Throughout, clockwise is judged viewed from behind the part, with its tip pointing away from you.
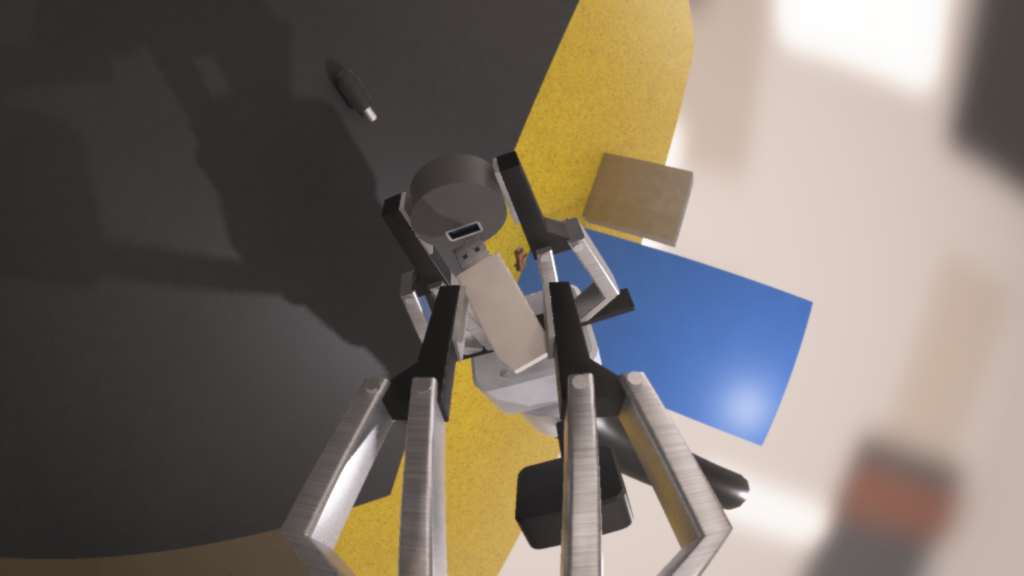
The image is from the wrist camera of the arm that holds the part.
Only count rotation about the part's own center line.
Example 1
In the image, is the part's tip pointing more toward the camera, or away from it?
Away
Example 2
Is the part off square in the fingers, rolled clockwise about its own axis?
No
